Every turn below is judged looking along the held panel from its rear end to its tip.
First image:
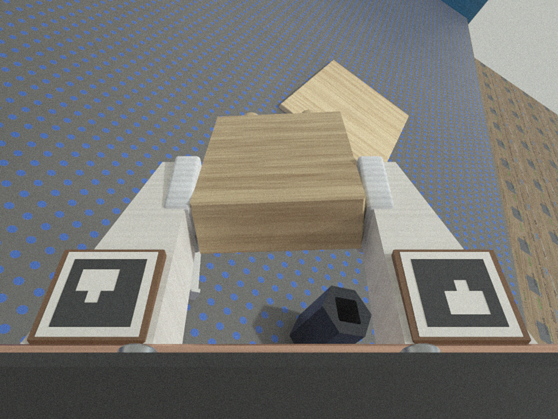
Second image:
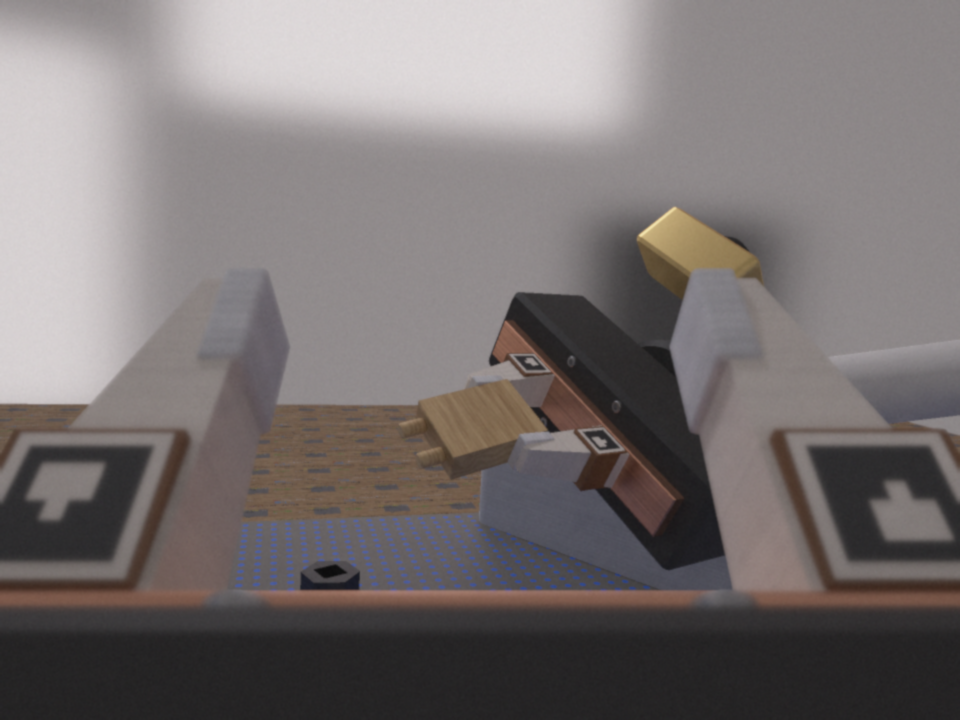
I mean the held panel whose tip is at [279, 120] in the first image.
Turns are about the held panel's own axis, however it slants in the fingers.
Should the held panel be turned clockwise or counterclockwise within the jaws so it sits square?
clockwise
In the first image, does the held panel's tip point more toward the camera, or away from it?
away
